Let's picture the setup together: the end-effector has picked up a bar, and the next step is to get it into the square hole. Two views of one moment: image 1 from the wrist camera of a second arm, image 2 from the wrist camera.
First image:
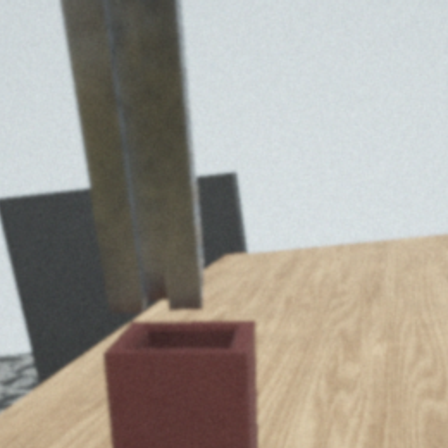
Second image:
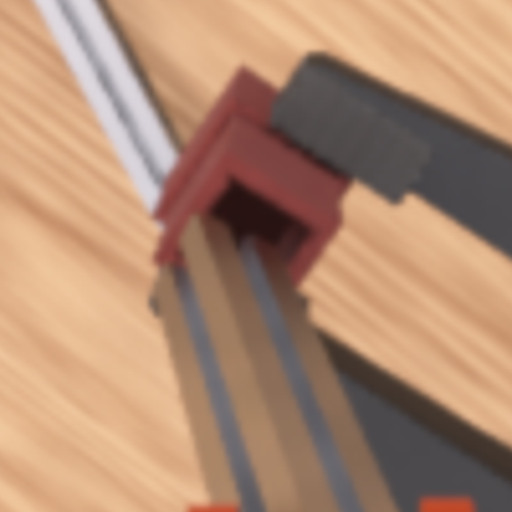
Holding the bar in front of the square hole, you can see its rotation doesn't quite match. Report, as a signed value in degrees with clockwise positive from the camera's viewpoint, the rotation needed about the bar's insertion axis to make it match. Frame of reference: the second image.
+5 degrees
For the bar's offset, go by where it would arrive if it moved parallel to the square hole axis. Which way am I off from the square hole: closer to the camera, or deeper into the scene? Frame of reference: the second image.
Deeper into the scene.
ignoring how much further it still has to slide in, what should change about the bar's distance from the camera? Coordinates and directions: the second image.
make it closer
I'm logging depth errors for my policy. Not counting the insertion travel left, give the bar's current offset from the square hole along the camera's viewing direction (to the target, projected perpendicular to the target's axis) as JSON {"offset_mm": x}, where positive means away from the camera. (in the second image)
{"offset_mm": 2.0}
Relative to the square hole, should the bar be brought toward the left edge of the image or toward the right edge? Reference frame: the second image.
It should be brought toward the right edge.
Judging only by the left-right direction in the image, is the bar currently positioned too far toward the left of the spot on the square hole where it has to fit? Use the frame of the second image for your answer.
Yes
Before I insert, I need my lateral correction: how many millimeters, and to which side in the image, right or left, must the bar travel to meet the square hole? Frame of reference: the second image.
2.8 mm, right
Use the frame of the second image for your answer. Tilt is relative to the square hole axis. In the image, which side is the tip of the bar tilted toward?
Left
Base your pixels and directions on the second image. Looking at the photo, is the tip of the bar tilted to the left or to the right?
To the left.
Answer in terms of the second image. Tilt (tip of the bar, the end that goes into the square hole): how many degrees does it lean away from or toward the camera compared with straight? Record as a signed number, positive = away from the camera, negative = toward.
-5°
